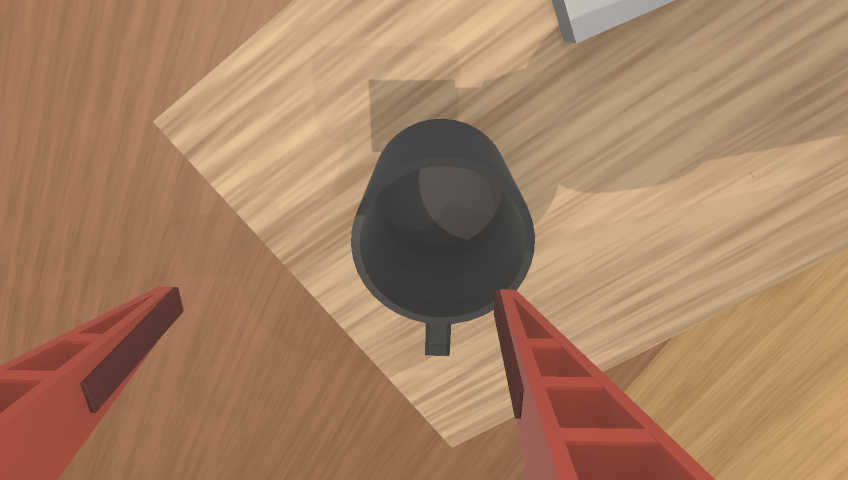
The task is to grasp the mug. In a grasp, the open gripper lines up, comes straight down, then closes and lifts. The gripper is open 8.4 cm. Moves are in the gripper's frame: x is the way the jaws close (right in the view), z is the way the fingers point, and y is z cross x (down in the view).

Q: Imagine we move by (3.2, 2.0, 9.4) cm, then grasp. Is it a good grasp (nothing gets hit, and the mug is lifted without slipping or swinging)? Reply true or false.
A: true

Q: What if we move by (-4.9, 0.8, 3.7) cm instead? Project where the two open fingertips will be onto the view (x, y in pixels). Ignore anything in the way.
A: (94, 262) and (336, 264)

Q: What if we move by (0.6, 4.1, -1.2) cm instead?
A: (213, 447) and (513, 452)

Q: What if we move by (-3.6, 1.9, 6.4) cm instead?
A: (178, 256) and (385, 258)
